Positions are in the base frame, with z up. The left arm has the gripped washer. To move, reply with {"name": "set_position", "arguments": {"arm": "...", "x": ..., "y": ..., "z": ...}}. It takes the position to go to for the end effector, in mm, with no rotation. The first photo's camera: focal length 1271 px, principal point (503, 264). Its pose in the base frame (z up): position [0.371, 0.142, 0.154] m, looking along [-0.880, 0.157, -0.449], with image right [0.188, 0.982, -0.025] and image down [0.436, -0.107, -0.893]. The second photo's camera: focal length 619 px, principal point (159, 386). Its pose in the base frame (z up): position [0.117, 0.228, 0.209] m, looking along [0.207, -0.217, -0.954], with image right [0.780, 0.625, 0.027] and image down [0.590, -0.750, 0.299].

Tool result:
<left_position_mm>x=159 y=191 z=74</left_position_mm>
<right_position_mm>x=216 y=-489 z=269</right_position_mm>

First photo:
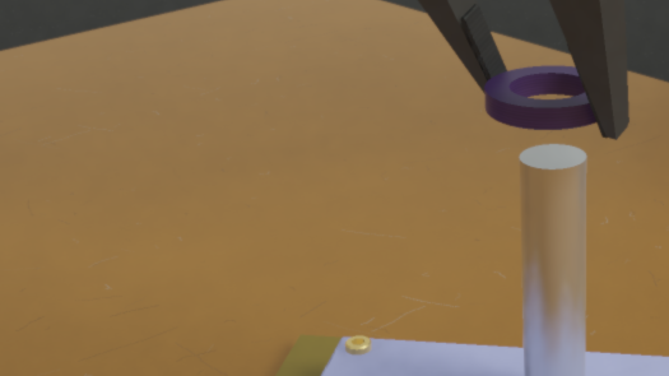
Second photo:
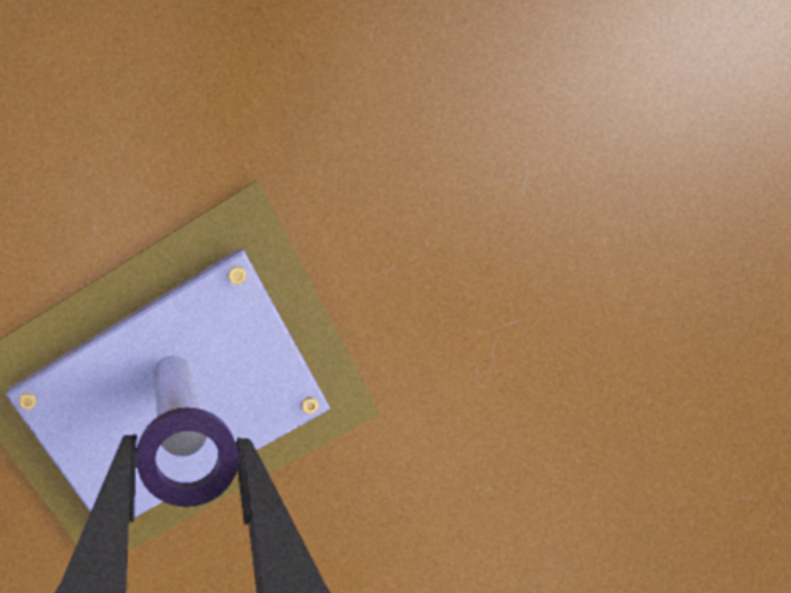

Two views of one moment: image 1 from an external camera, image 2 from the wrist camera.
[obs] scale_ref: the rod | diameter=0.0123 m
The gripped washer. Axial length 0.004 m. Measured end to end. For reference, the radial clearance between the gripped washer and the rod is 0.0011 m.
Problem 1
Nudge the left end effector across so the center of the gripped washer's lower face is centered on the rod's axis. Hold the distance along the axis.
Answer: {"name": "set_position", "arguments": {"arm": "left", "x": 158, "y": 192, "z": 74}}
